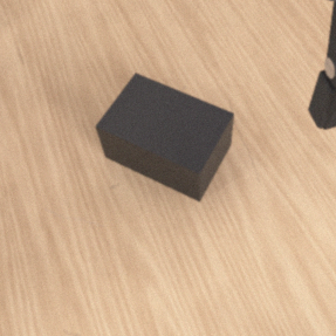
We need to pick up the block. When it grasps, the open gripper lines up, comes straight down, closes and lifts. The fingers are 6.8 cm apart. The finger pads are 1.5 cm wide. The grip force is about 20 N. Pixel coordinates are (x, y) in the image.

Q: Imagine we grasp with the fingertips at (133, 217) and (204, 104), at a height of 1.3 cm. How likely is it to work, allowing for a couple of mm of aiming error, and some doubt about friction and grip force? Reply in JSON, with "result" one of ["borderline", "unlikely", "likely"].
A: {"result": "likely"}
